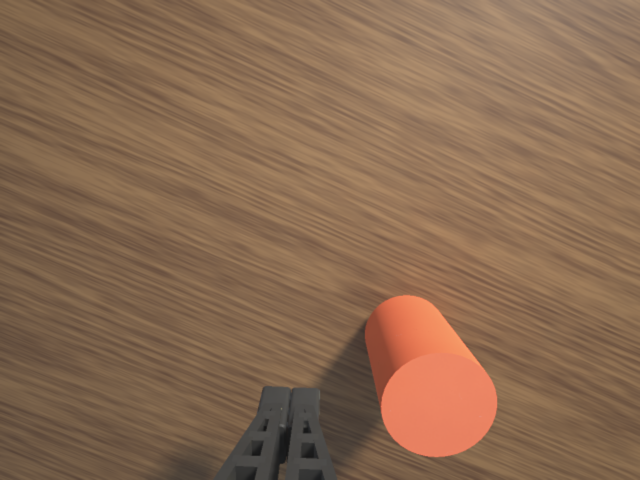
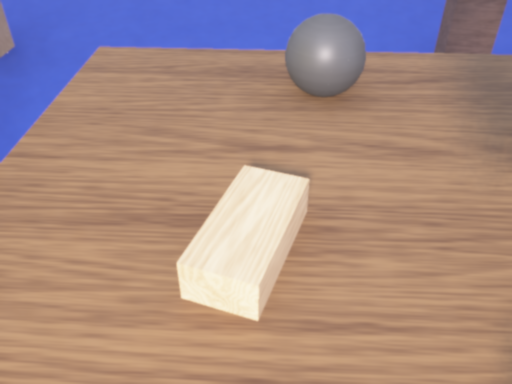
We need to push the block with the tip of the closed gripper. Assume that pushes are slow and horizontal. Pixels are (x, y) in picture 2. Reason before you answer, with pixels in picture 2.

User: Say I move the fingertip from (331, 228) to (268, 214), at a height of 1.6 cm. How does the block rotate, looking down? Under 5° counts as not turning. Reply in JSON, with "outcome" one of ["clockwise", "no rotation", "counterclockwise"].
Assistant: Center of mass: (250, 233)
Looking along the push, its line passes 0.9 cm right of the center of mass.
Pushing on the right turns it counterclockwise.
Answer: {"outcome": "counterclockwise"}
